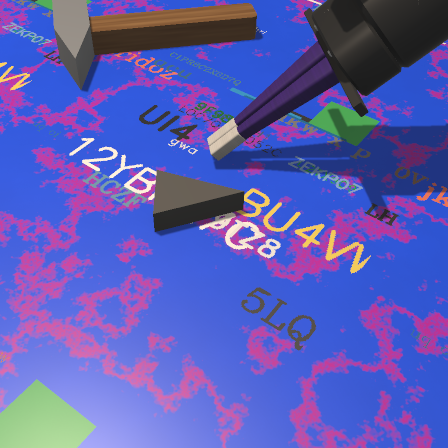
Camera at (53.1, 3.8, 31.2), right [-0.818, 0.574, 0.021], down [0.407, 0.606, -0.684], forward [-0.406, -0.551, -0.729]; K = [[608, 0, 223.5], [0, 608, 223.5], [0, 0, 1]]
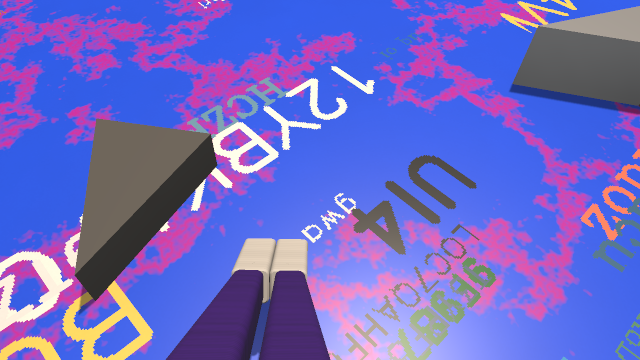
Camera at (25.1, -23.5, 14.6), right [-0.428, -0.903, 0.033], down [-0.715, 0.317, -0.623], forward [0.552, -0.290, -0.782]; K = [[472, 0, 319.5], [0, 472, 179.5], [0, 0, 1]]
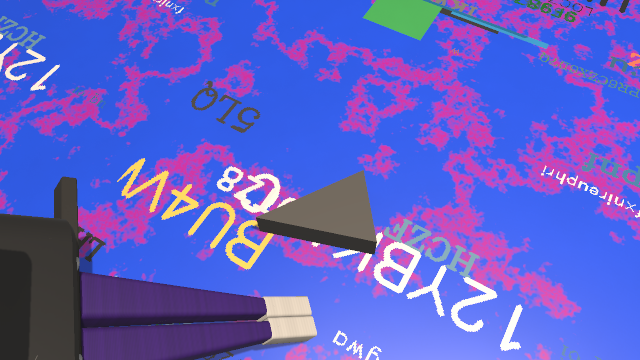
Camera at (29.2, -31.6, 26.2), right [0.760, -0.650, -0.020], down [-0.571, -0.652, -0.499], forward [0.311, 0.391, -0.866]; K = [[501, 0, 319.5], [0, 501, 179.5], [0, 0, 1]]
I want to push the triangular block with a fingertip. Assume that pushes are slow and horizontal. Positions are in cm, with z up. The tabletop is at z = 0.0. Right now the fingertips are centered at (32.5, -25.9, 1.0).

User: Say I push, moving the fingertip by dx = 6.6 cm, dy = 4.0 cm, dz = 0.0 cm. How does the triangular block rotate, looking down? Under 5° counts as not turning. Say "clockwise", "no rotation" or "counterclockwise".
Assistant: counterclockwise

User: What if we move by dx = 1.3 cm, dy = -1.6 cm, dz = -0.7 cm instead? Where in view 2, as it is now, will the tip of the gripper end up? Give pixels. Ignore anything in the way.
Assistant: (303, 218)
